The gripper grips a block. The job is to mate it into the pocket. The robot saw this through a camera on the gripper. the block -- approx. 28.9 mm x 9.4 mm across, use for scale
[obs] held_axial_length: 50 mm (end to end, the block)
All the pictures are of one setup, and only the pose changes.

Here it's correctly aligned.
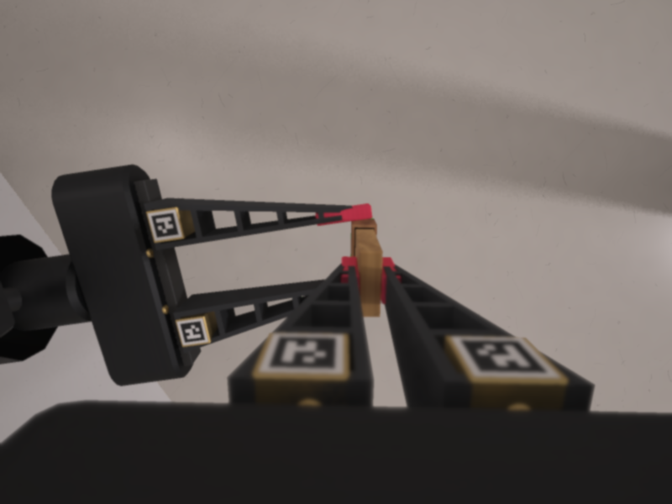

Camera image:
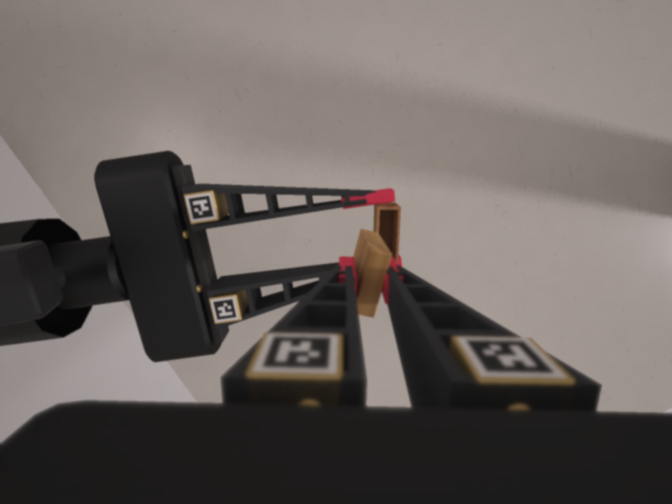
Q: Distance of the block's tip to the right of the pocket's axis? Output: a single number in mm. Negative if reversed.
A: -15.6
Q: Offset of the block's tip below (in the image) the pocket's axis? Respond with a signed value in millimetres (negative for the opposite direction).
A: 7.8
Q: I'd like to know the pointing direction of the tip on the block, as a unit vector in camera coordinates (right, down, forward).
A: [-0.01, -0.24, 0.97]

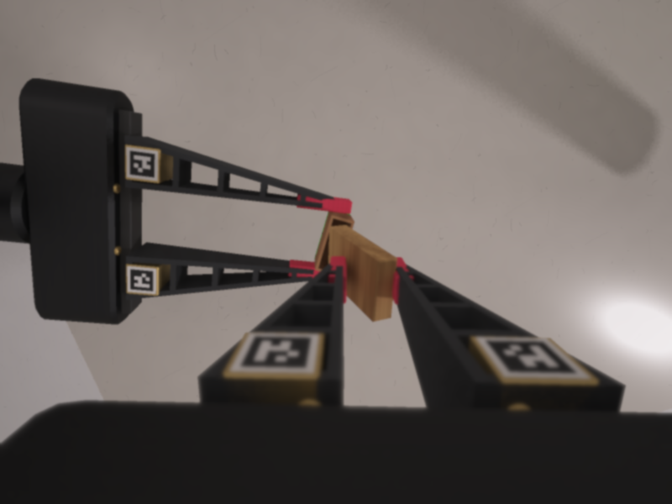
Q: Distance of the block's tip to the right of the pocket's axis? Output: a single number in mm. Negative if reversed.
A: 0.1
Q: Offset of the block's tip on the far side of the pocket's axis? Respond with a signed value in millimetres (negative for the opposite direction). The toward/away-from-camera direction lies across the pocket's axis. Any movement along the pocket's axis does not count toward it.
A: 0.0
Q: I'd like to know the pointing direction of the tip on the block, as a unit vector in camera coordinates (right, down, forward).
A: [-0.42, -0.35, 0.84]

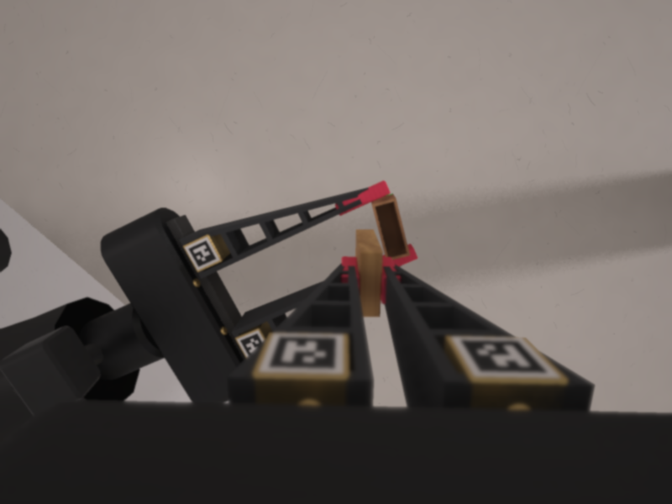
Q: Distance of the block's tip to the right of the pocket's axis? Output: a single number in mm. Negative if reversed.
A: -14.7
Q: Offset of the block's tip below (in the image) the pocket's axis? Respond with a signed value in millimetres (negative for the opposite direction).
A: 12.6
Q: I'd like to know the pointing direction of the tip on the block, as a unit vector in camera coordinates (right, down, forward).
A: [0.02, -0.25, 0.97]

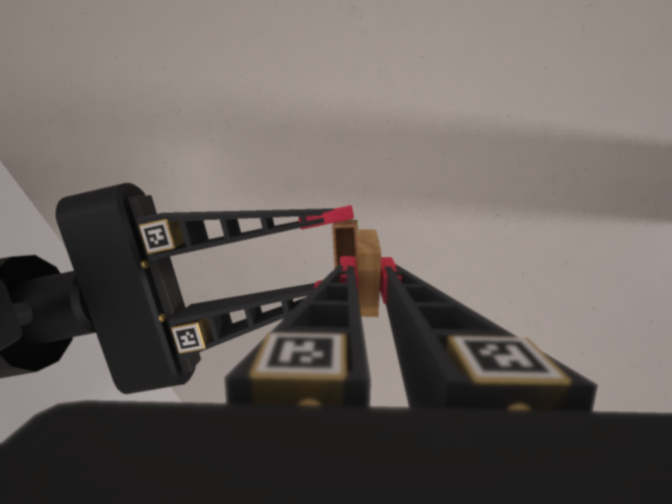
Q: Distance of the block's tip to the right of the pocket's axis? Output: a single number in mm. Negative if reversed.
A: 11.7
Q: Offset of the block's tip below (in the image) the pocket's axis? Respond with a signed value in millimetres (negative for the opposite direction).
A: -0.4
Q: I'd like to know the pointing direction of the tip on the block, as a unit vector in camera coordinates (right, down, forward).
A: [0.07, -0.25, 0.97]

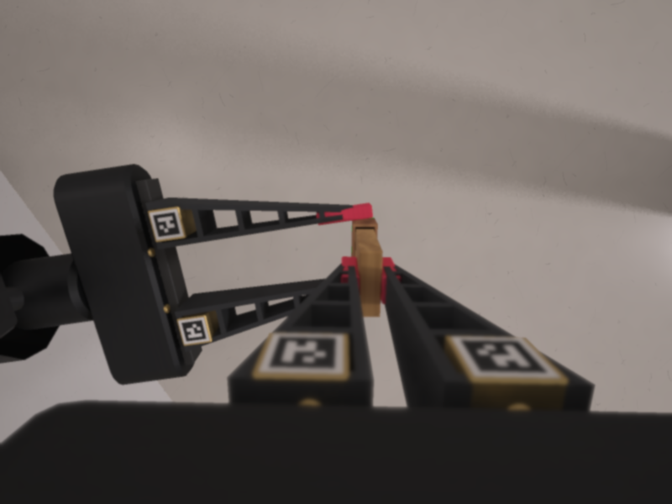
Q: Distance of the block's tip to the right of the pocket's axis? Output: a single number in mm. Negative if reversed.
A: -0.4
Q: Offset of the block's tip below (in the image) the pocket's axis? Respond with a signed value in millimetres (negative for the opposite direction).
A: 0.2
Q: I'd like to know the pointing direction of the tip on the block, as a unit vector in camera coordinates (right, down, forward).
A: [0.02, -0.25, 0.97]

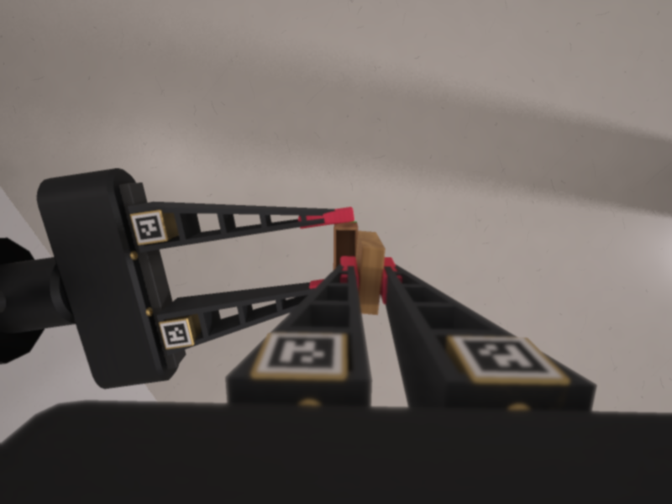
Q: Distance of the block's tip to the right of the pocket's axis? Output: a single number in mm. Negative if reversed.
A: 10.3
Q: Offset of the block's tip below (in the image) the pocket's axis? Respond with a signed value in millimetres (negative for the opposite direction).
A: -0.5
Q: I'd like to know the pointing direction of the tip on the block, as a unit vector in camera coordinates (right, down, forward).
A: [0.03, -0.20, 0.98]

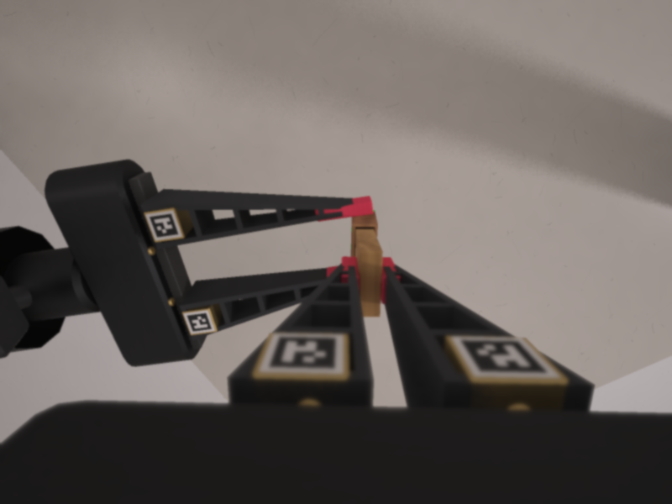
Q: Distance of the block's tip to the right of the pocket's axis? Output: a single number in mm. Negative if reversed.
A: -0.3
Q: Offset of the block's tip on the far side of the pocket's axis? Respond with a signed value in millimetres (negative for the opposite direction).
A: 0.3
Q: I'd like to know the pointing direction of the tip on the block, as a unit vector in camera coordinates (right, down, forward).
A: [0.02, -0.25, 0.97]
